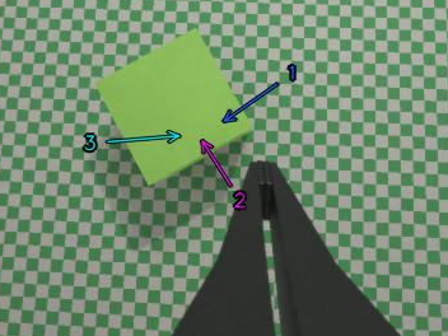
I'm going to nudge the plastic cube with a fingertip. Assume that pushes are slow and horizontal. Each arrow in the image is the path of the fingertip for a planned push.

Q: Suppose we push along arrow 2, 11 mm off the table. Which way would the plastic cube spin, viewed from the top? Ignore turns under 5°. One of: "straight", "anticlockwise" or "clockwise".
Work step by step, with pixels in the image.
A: The push goes from (230, 185) to (202, 141).
In the image, it goes mostly up.
The center of mass is at (181, 111). Projected to the push's height, it's at (185, 114).
The push's line passes through the center of mass.
Pushing up, through the center of mass, slides it with almost no turn.
Answer: straight
